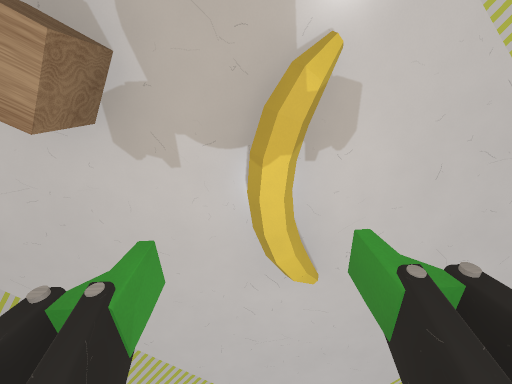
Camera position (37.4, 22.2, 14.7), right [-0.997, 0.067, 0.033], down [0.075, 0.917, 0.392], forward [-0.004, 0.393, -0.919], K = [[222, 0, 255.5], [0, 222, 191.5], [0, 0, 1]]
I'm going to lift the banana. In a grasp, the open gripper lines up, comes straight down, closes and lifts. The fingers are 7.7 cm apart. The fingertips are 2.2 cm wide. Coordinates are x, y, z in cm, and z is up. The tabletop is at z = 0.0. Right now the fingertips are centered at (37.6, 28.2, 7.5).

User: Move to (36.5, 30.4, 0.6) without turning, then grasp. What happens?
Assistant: It's held firmly, and lifts cleanly.

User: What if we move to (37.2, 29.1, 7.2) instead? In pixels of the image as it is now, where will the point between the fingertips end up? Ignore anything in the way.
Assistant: (266, 270)
